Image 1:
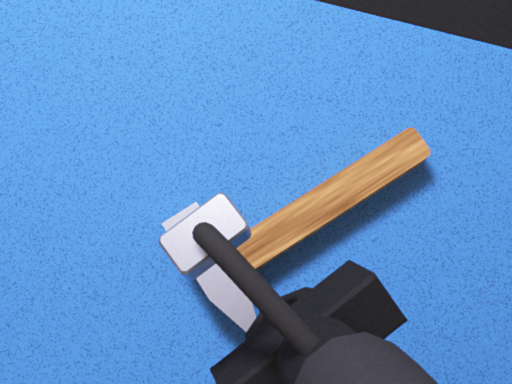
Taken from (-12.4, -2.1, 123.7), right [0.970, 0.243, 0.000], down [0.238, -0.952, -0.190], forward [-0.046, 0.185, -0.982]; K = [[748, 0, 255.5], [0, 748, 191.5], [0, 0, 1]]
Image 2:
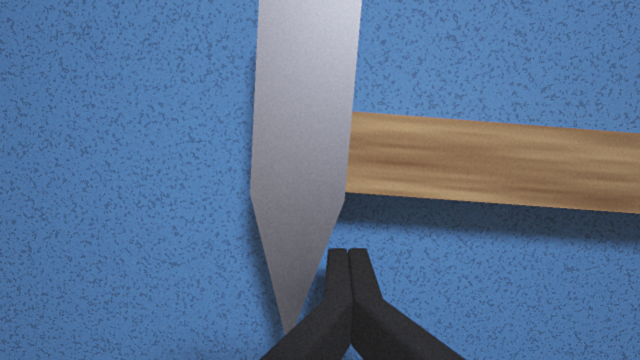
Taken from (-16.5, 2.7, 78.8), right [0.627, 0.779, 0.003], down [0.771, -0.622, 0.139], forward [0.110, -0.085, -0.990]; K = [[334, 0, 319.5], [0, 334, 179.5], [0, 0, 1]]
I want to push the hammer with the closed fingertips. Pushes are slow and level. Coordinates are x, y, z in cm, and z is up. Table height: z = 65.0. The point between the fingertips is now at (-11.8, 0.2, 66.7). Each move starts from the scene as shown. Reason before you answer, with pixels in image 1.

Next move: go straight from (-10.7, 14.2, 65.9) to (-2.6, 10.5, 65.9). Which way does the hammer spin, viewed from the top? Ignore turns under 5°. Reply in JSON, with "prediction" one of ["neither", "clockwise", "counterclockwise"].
Center of mass: (224, 262)
Path: (327, 140) to (416, 210)
Looking along the push, its line passes 12.7 cm left of the center of mass.
Pushing on the left turns it clockwise.
Answer: {"prediction": "clockwise"}

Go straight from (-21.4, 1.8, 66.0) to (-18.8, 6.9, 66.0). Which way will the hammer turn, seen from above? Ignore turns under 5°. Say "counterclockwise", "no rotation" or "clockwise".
Center of mass: (224, 262)
Path: (155, 259) to (204, 204)
Looking along the push, its line passes 4.2 cm left of the center of mass.
Pushing on the left turns it clockwise.
Answer: clockwise

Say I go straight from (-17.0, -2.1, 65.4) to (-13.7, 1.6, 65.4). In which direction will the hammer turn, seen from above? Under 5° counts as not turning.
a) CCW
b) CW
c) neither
Center of mass: (224, 262)
Path: (198, 322) to (251, 286)
Looking along the push, its line passes 2.6 cm right of the center of mass.
Pushing on the right turns it counterclockwise.
Answer: a
